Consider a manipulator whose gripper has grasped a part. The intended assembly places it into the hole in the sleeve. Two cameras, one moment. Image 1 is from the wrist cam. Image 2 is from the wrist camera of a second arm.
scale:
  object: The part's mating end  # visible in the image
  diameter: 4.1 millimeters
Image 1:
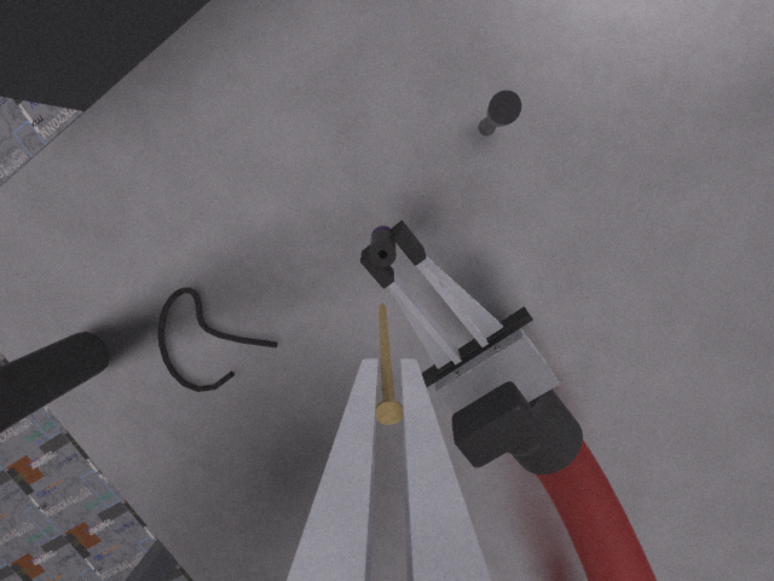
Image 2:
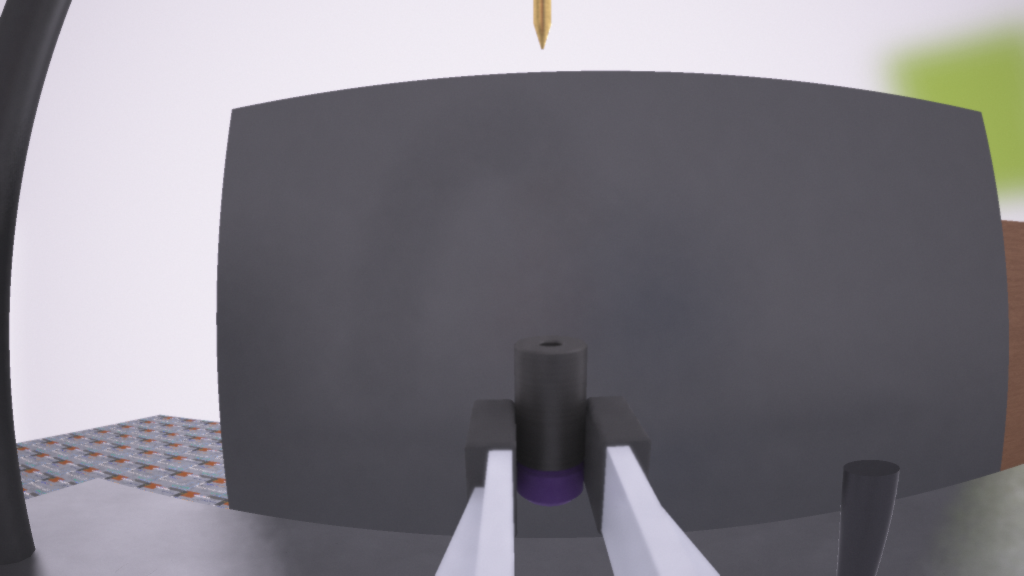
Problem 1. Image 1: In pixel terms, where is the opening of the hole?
(382, 254)
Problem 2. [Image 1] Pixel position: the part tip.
(382, 303)
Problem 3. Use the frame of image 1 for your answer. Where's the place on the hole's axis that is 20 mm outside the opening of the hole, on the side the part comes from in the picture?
(382, 266)
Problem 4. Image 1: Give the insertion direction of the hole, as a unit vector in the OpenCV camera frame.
[-0.01, -0.41, 0.91]
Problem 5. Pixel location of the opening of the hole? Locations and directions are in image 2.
(550, 343)
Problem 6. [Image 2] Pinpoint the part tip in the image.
(542, 49)
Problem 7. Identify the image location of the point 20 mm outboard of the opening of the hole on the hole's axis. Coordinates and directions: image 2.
(550, 251)
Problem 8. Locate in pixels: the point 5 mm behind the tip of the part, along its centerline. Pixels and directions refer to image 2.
(542, 28)
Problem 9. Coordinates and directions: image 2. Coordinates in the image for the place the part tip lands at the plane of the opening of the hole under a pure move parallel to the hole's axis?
(546, 344)
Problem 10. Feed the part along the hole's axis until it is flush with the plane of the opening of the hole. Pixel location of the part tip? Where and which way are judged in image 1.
(382, 257)
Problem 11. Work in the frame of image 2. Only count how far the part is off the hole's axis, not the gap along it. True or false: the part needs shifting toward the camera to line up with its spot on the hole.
False
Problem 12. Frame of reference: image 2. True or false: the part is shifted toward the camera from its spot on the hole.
True
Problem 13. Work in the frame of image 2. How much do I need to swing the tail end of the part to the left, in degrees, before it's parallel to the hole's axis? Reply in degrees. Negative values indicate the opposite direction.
+1
